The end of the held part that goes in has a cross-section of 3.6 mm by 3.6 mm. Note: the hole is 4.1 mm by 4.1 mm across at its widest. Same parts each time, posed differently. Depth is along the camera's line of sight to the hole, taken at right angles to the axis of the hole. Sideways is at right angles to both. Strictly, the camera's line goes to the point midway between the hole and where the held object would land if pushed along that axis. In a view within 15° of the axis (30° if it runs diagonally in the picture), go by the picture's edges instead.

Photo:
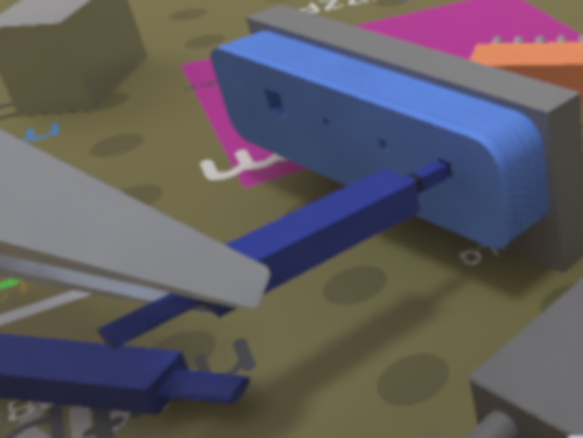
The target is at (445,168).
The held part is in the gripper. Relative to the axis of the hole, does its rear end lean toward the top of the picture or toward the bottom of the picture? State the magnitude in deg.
Up, 4°
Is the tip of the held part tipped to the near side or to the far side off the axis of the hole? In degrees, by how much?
Near side, 5°
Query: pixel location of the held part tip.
(445,167)
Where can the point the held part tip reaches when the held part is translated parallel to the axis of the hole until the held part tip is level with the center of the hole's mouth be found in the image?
(448,166)

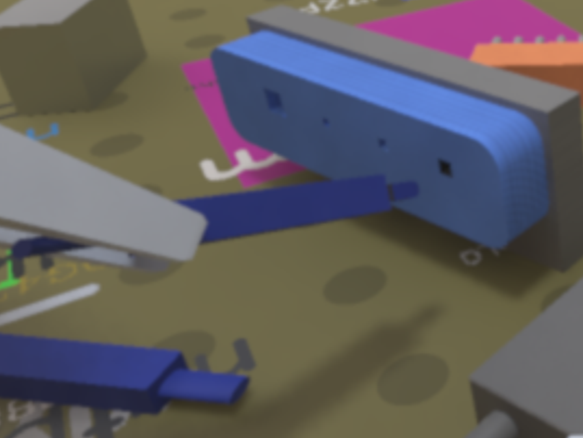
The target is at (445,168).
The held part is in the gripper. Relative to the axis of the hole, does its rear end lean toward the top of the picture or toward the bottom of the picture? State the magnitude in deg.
Up, 18°
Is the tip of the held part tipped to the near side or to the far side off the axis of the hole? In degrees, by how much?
Far side, 11°
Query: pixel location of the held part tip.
(416,189)
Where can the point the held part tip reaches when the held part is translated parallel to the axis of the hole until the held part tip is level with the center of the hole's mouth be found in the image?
(455,165)

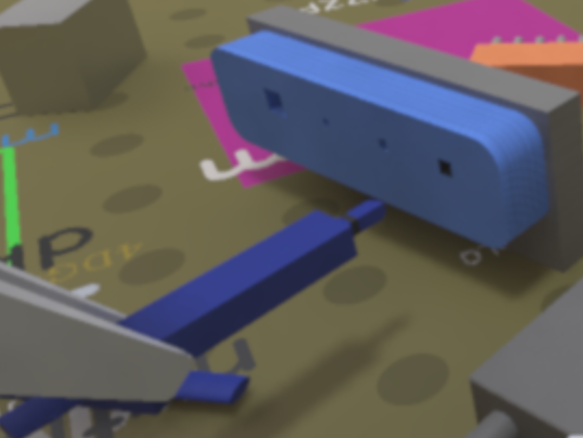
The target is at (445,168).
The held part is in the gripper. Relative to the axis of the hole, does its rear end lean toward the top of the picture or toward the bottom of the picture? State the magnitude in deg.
0°
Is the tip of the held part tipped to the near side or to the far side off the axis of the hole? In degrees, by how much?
0°
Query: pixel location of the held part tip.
(382,205)
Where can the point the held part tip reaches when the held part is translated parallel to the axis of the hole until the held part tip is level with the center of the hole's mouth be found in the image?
(445,168)

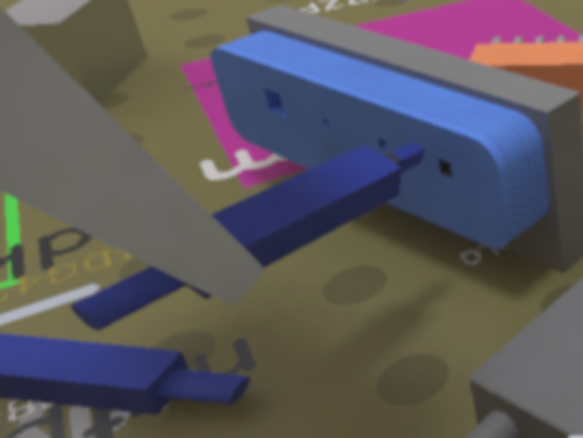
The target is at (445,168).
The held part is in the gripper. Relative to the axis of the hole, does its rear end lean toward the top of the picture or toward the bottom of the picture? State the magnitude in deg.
Up, 2°
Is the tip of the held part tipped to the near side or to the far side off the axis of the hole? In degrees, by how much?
Far side, 7°
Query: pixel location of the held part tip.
(420,150)
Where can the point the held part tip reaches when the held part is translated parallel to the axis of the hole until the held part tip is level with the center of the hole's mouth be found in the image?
(436,141)

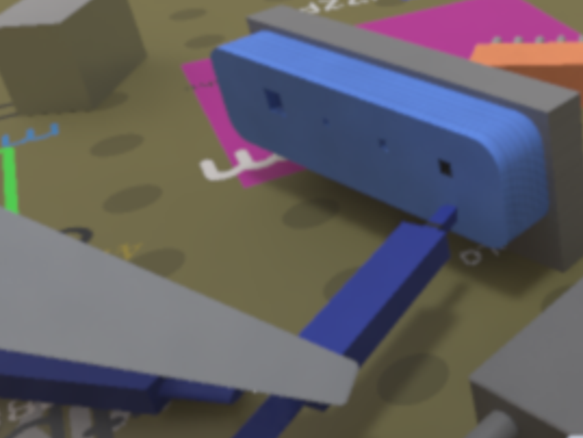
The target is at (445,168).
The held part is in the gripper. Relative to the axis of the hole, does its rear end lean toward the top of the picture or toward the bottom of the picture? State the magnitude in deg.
Down, 12°
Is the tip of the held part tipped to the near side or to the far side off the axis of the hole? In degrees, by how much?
Far side, 9°
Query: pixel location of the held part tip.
(453,208)
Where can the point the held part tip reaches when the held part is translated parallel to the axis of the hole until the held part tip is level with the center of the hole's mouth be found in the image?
(457,206)

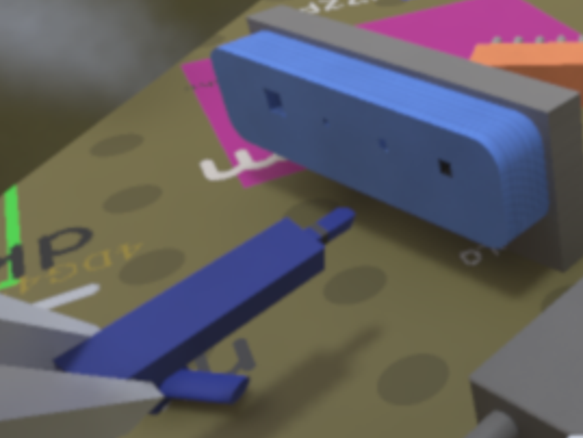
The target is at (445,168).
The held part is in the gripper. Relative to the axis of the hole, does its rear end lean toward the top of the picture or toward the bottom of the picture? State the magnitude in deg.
Down, 2°
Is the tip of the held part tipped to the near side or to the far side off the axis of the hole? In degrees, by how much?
0°
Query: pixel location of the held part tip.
(351,213)
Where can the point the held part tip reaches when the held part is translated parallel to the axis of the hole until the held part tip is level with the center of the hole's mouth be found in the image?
(436,163)

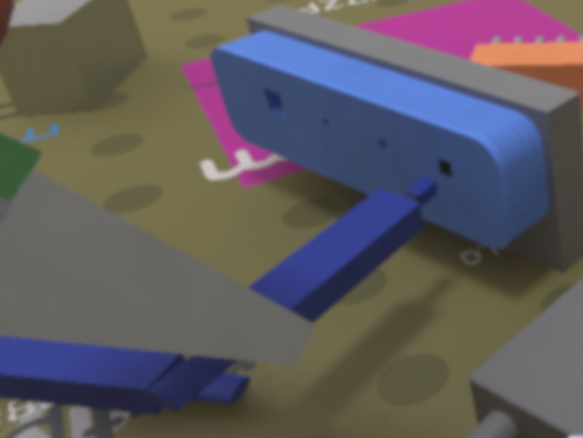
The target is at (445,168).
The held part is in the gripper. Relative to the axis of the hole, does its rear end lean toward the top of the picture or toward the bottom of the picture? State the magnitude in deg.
Down, 6°
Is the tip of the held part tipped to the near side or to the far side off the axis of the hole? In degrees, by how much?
Far side, 8°
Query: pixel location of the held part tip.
(433,182)
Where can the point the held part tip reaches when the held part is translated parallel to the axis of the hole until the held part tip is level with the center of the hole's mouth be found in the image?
(440,178)

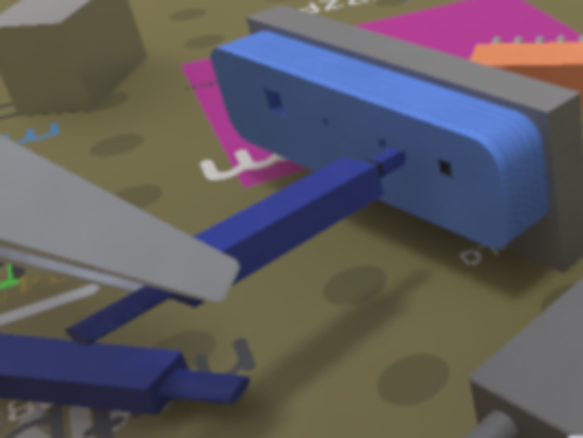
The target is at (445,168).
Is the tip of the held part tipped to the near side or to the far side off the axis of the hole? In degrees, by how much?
Far side, 3°
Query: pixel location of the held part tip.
(402,153)
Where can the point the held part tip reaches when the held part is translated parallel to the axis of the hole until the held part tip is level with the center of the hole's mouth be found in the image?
(416,146)
